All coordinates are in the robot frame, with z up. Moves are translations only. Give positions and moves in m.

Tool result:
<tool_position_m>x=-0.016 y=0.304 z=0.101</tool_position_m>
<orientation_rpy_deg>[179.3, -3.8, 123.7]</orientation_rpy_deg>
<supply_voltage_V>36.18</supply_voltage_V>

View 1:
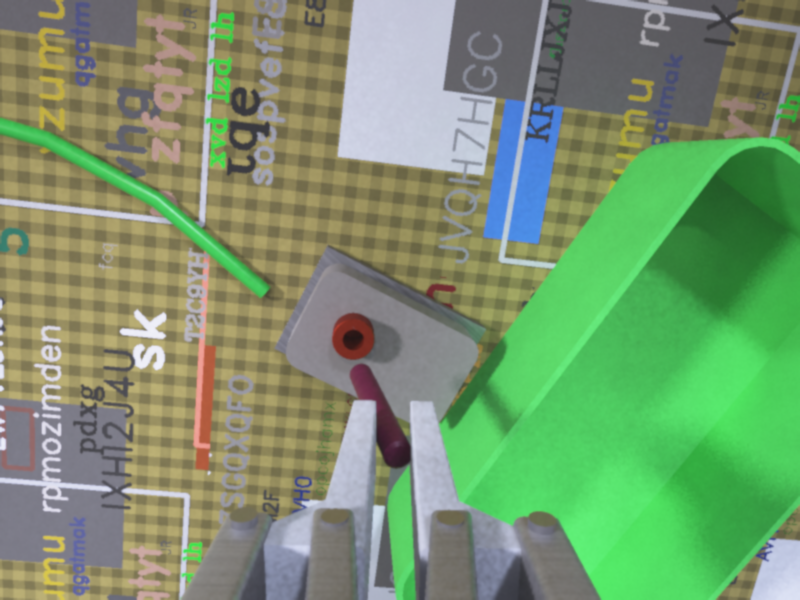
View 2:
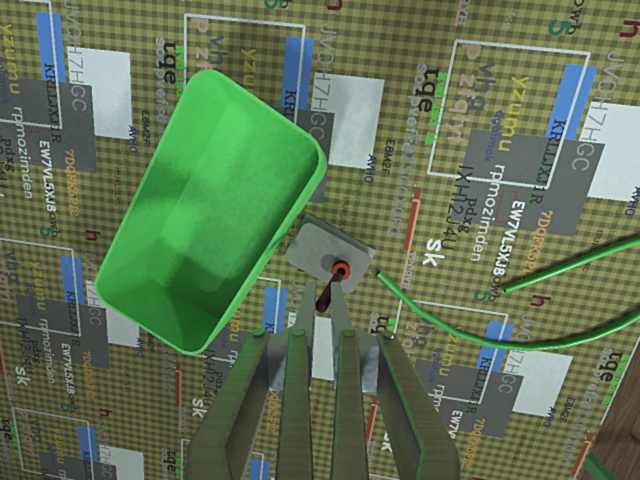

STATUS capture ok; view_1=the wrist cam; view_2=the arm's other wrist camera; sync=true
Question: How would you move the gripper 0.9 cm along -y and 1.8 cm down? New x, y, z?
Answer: x=-0.016 y=0.295 z=0.083
